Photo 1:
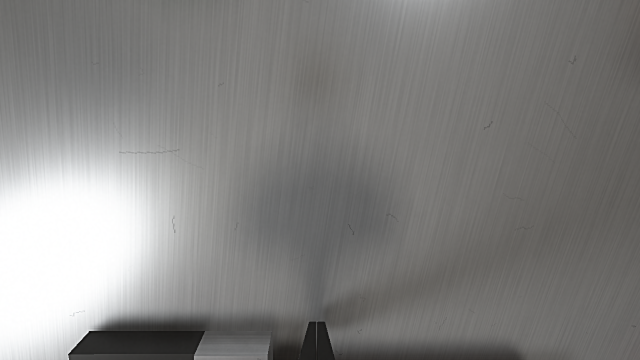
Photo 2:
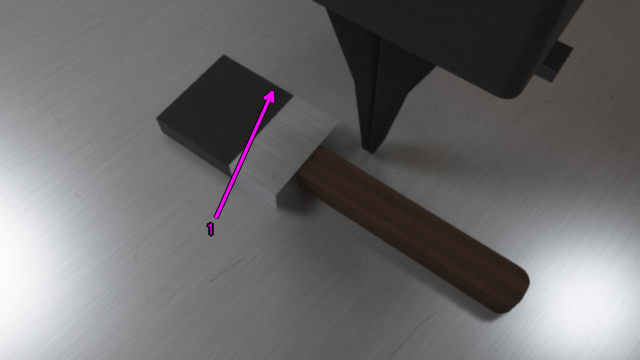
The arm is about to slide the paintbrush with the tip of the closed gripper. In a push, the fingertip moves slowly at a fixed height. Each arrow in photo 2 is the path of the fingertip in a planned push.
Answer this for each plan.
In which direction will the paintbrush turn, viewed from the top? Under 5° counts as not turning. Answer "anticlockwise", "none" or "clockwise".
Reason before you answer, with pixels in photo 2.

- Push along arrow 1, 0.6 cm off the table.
Center of mass: [307, 163]
Path: [216, 217] to [272, 92]
Looking along the push, its line passes 2.9 cm left of the center of mass.
Pushing on the left turns it clockwise.
Answer: clockwise
